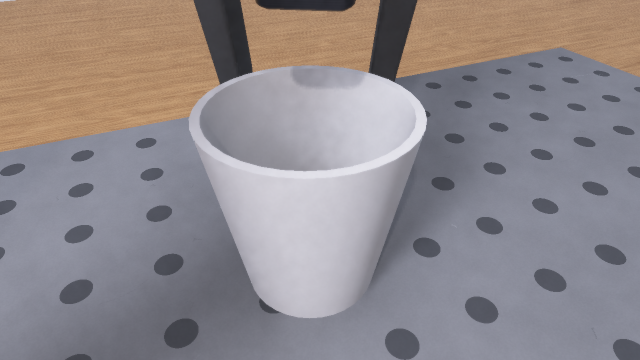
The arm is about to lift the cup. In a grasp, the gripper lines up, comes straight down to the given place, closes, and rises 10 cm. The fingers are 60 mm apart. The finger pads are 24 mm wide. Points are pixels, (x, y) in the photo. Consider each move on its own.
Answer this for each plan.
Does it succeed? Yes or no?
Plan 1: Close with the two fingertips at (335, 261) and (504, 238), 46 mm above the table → No
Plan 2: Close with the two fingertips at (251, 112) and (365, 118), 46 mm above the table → No
